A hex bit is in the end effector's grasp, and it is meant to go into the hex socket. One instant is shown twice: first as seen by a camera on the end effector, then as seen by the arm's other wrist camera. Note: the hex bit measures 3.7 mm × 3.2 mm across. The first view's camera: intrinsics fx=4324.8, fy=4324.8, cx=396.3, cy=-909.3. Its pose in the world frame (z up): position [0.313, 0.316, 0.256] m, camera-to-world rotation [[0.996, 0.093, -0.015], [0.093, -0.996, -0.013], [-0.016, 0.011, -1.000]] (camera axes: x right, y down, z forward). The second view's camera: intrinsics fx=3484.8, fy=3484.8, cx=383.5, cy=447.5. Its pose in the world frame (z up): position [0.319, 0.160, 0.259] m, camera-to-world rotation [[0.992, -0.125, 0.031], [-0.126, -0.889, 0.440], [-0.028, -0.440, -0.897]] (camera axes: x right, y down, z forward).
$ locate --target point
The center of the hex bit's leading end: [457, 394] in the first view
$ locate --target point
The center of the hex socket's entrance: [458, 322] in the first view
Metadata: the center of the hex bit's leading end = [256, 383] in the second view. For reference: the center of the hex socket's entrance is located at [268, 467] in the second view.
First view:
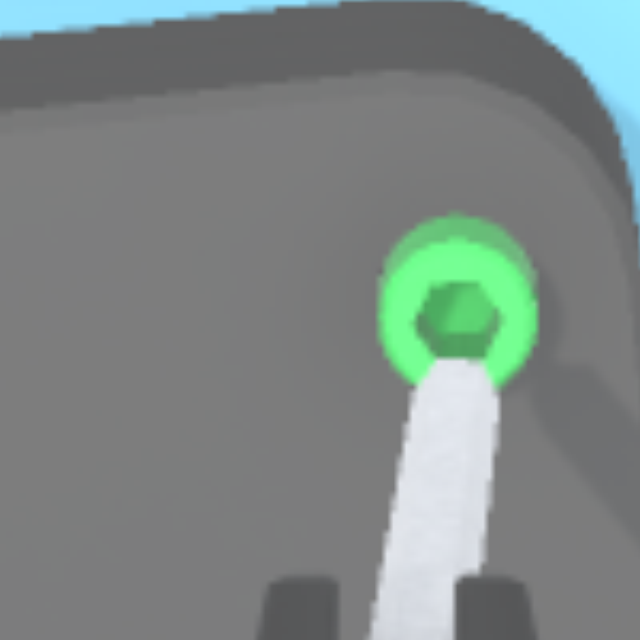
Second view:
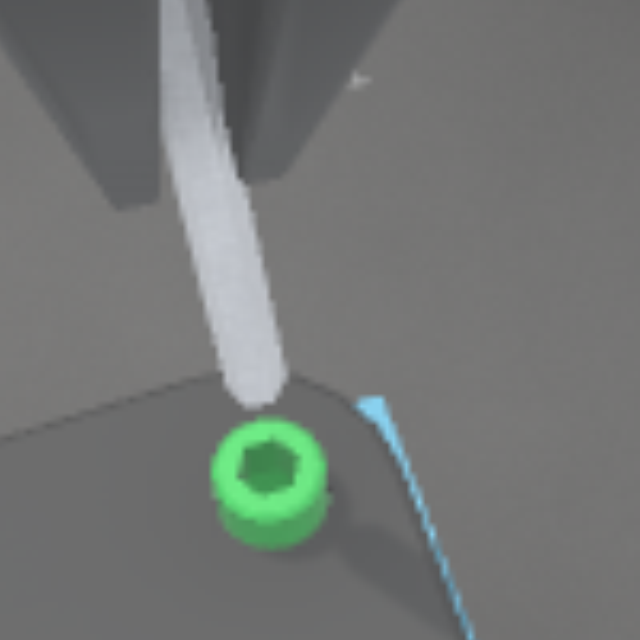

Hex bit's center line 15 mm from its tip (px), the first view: [439, 516]
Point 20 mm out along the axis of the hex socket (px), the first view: [457, 467]
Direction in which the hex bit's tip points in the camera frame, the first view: [0.06, -0.02, 1.00]
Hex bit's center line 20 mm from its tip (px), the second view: [219, 224]
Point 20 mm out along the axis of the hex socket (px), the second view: [248, 317]
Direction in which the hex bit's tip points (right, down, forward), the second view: [0.07, 0.42, 0.90]
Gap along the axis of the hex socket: 1.13 cm
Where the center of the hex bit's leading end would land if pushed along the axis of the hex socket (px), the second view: [267, 464]
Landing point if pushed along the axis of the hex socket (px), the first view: [457, 317]
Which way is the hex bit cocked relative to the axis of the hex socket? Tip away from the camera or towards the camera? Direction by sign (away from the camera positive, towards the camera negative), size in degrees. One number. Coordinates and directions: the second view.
1
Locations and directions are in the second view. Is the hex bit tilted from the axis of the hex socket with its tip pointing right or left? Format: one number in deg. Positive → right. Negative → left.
3
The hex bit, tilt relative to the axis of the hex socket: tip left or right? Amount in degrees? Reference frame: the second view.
3° right
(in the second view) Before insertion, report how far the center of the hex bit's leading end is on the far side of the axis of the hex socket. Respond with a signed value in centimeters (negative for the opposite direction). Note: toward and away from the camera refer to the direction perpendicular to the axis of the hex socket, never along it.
0.02
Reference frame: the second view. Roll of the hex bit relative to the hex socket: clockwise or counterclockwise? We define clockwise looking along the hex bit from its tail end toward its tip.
Clockwise
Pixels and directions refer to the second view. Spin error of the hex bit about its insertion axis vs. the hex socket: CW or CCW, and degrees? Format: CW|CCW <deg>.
CW 12
